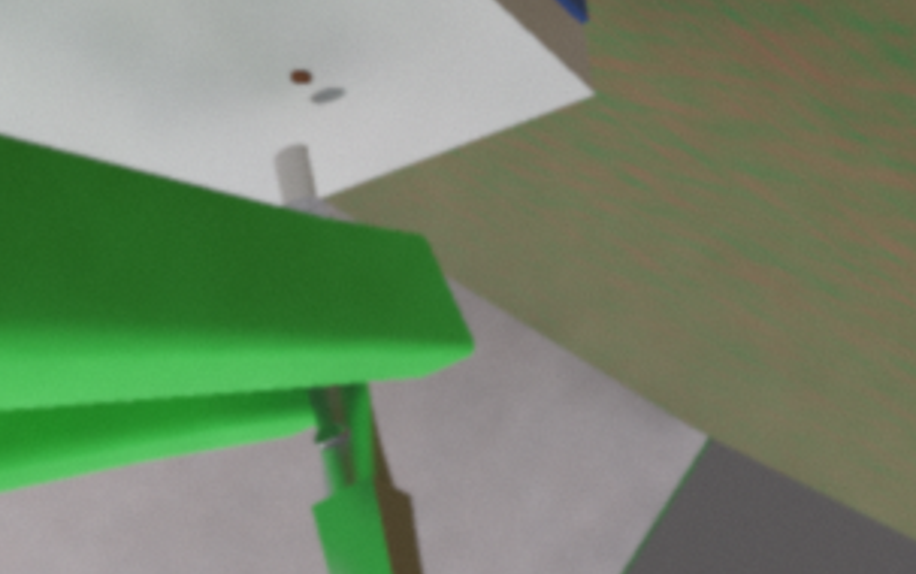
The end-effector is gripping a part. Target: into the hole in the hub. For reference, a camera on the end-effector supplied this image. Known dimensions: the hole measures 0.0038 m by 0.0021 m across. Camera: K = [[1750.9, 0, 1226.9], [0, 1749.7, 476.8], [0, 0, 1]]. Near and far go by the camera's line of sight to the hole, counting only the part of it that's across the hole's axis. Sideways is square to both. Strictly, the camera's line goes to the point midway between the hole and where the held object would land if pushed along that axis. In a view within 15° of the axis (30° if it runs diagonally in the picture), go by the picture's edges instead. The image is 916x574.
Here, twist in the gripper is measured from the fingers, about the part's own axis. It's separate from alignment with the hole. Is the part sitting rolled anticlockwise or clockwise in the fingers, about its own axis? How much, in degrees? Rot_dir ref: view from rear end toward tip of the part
Can't tell exactly from this view: somewhere between 27° clockwise and 6° anticlockwise. I'd look again from closer, or from another side.

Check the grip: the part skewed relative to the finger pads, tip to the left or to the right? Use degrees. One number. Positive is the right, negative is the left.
-2

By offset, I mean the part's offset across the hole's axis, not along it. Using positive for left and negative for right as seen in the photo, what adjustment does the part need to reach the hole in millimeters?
-4 mm

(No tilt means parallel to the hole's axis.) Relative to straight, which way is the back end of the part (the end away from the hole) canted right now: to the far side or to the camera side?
Camera side

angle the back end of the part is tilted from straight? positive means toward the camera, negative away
+6°

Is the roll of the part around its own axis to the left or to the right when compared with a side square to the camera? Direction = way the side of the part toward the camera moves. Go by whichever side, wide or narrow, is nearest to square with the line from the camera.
Left

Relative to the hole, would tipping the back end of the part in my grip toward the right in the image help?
No

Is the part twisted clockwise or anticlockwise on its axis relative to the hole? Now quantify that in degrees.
Unclear from this view: somewhere between 16° clockwise and 16° anticlockwise. I'd look again from closer, or from another side.
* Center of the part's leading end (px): [290, 152]
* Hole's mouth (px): [328, 95]
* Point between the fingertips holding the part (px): [351, 335]
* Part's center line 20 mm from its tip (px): [324, 319]
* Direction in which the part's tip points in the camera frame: [-0.37, -0.84, 0.39]
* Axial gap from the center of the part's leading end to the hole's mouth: 7 mm
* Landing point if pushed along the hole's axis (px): [285, 93]
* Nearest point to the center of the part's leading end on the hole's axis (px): [333, 153]
